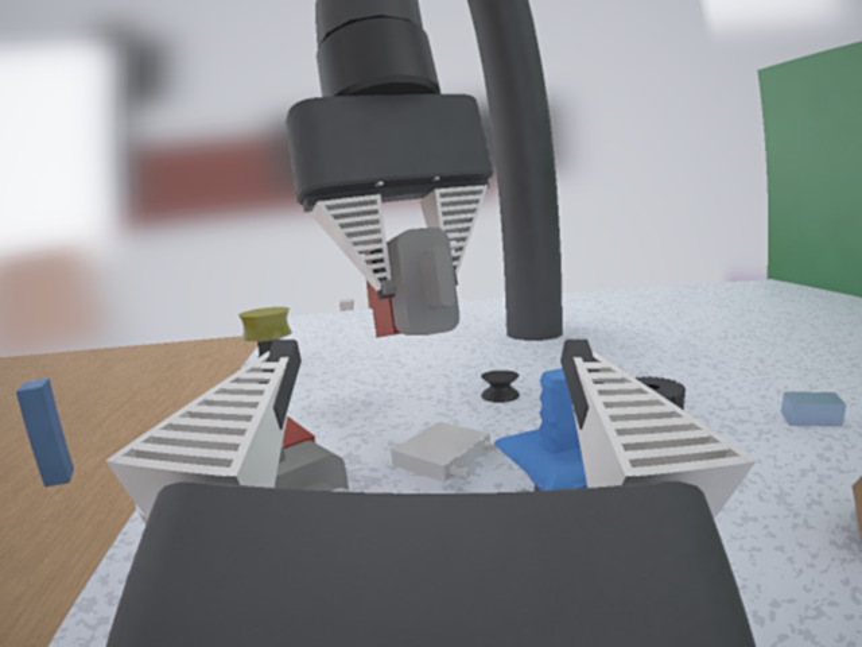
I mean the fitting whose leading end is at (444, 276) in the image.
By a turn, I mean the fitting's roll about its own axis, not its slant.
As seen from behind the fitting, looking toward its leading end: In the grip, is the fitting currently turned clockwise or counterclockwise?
counterclockwise

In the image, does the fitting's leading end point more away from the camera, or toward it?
toward
